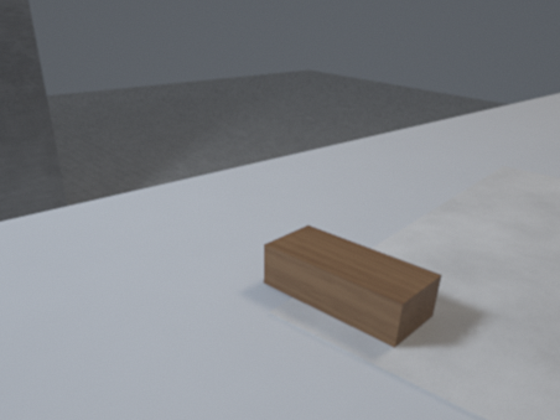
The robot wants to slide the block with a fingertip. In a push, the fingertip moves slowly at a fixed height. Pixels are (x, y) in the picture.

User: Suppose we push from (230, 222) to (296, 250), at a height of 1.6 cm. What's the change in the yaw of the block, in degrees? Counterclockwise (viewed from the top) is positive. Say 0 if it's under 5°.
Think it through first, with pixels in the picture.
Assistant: In the picture, it goes mostly right.
The center of mass is at (346, 279). Projected to the push's height, it's at (347, 271).
The push's line passes through the center of mass.
Pushing right, through the center of mass, slides it with almost no turn.
Answer: 0
